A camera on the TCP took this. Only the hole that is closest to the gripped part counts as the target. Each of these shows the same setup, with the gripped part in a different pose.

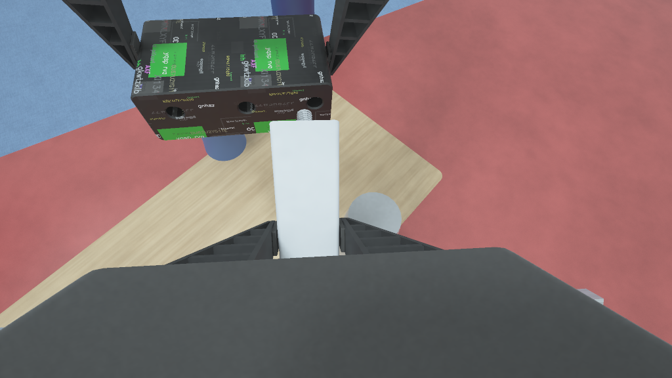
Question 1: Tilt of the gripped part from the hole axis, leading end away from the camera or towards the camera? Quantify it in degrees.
Towards, 2°

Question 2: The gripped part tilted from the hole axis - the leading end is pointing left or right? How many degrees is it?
Right, 4°

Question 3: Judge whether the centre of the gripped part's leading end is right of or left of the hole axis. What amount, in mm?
Left, 6.4 mm

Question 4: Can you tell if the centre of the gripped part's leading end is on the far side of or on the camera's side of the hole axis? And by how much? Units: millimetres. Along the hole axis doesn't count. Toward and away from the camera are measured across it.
Camera's side, 5.6 mm
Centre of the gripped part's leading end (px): x=304, y=113
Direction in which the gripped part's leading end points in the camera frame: [-0.07, -0.91, 0.42]

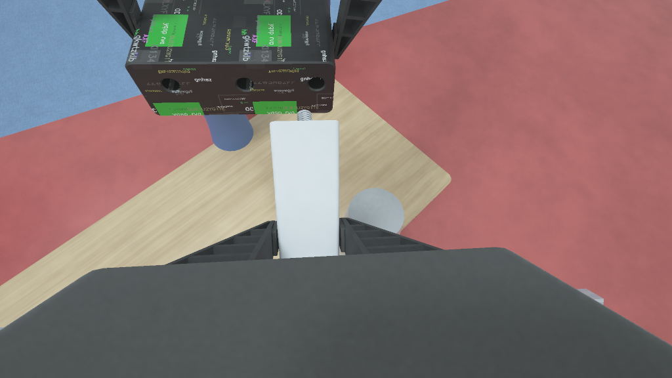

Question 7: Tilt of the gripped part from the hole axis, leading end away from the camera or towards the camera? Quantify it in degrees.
Towards, 2°

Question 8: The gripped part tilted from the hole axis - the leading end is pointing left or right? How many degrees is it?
0°

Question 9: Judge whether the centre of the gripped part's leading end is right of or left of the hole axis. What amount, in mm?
Left, 7.3 mm

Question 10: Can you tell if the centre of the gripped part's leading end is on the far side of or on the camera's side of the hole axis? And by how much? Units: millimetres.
Far side, 6.6 mm
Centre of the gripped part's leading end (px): x=304, y=114
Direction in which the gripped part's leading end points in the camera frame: [-0.07, -0.90, 0.43]

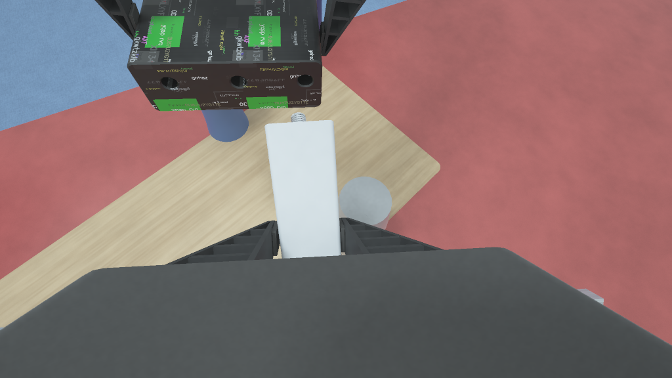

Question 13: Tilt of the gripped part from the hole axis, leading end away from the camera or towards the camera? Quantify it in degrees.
Away, 2°

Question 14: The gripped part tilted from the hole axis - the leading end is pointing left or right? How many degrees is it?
Left, 2°

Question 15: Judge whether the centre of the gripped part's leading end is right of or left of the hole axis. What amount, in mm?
Left, 4.9 mm

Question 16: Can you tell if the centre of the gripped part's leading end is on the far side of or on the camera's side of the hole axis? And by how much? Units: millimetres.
Camera's side, 1.6 mm
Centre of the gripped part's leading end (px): x=298, y=116
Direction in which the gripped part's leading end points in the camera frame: [-0.13, -0.88, 0.45]

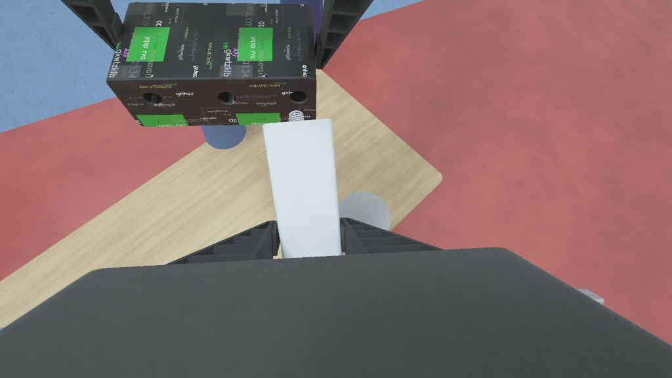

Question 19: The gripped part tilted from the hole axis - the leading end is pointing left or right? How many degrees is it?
Left, 4°

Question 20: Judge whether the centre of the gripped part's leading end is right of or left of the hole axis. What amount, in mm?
Left, 1.6 mm

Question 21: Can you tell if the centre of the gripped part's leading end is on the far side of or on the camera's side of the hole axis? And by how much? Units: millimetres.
Far side, 1.8 mm
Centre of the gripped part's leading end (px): x=295, y=114
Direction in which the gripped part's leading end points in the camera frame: [-0.14, -0.90, 0.42]

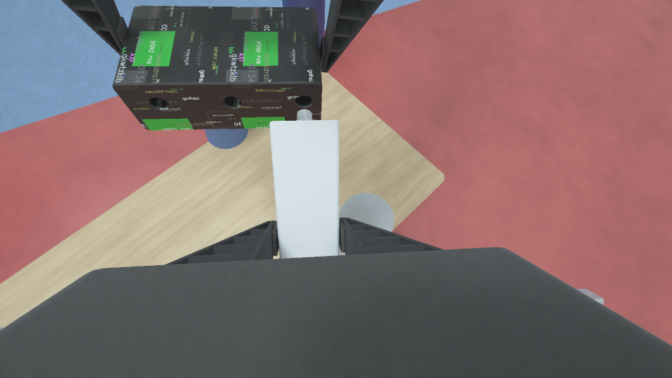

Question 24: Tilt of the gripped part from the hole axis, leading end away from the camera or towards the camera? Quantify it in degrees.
0°

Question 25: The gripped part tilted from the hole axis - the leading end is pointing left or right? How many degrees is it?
0°

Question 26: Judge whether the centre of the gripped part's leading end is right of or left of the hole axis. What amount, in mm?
0.0 mm

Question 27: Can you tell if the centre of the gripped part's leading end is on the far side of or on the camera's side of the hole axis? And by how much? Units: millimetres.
0.0 mm
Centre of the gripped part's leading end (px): x=304, y=113
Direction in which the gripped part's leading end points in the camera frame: [-0.07, -0.91, 0.42]

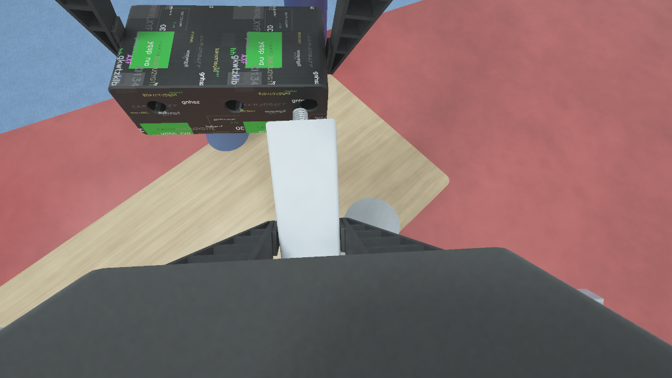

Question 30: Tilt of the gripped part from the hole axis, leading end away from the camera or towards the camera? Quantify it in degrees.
Towards, 1°

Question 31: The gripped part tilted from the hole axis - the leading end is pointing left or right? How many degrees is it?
Left, 2°

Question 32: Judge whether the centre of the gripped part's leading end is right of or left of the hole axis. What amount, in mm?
Left, 4.8 mm

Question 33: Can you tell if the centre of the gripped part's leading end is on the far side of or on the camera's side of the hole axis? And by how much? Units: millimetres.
Far side, 4.4 mm
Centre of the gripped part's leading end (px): x=300, y=112
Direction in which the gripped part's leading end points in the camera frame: [-0.10, -0.91, 0.39]

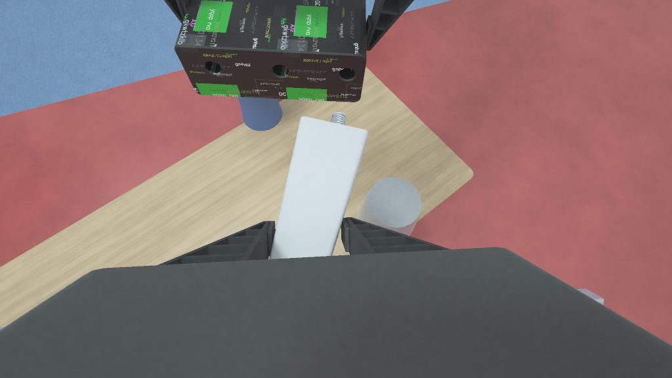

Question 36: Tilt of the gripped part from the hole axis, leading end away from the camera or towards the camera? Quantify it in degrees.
0°

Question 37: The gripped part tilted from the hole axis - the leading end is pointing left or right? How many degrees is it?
Right, 11°

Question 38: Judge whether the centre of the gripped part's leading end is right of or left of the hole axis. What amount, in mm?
Left, 3.7 mm

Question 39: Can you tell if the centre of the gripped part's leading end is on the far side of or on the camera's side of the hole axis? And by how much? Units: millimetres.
Far side, 0.3 mm
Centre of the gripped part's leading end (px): x=339, y=116
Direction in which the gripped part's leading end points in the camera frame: [0.22, -0.88, 0.41]

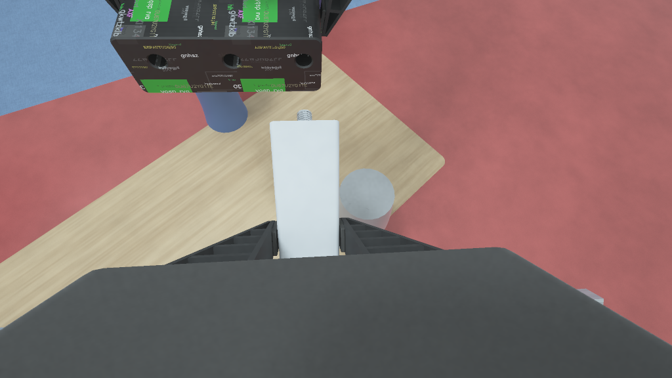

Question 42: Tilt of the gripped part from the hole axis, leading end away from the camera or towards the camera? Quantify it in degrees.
0°

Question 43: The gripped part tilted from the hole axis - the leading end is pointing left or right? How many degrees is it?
0°

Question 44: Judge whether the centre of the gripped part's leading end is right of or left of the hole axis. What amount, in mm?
Left, 0.7 mm

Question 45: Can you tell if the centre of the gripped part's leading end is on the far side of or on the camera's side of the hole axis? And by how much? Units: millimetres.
Far side, 10.6 mm
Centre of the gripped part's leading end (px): x=304, y=113
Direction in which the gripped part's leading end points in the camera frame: [-0.07, -0.91, 0.42]
